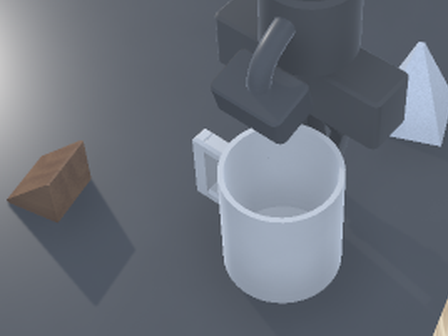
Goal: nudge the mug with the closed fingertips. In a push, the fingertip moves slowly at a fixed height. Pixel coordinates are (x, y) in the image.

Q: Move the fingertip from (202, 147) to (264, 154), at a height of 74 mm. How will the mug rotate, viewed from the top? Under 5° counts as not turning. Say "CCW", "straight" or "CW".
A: CW
